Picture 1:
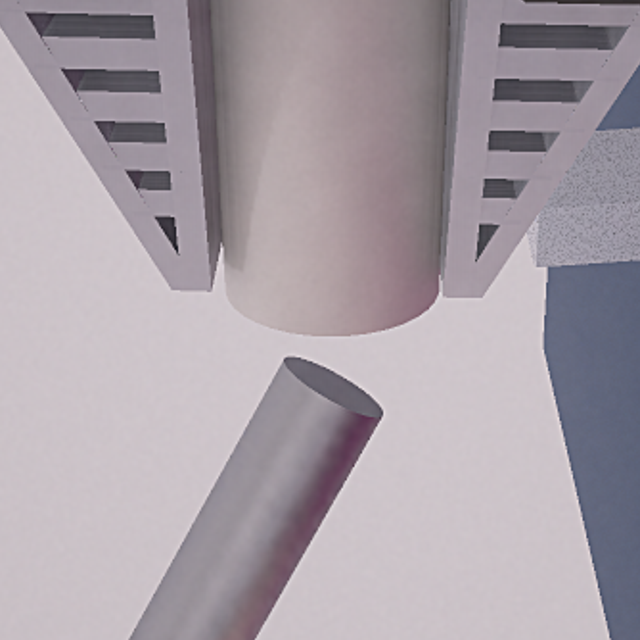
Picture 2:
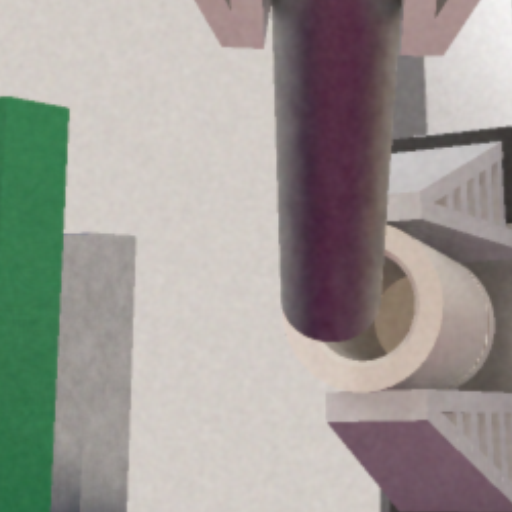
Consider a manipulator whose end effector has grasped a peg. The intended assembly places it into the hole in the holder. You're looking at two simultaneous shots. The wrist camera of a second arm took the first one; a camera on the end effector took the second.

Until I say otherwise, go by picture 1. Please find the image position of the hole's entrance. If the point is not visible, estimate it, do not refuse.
(332, 283)
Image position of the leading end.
(333, 386)
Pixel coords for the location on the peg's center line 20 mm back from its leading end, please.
(255, 526)
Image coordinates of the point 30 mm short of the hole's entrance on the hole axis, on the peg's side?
(334, 498)
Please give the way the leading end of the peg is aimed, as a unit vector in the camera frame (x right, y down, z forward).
[0.48, -0.87, -0.13]
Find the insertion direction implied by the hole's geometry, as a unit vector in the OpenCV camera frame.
[0.00, -0.90, -0.43]
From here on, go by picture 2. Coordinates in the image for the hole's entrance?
(361, 304)
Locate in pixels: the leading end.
(330, 297)
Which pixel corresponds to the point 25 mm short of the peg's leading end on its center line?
(333, 181)
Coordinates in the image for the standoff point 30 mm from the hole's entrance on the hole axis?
(298, 287)
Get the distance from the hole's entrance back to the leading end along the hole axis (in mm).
14.0 mm
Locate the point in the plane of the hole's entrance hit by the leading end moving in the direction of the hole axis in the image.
(357, 305)
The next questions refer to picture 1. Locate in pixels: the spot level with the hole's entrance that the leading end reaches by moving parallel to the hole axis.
(333, 281)
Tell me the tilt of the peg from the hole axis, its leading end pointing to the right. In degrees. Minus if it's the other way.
29.1
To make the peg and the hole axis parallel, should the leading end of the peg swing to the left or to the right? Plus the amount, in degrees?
Left, 29.1 degrees
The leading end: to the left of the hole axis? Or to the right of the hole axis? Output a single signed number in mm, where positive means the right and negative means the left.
0.1
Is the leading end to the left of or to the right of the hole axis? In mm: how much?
Right, 0.1 mm
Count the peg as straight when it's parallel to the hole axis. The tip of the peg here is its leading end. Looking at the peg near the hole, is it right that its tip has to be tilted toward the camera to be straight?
Yes
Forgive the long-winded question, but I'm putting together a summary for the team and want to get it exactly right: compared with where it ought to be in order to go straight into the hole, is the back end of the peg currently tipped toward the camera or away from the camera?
Toward
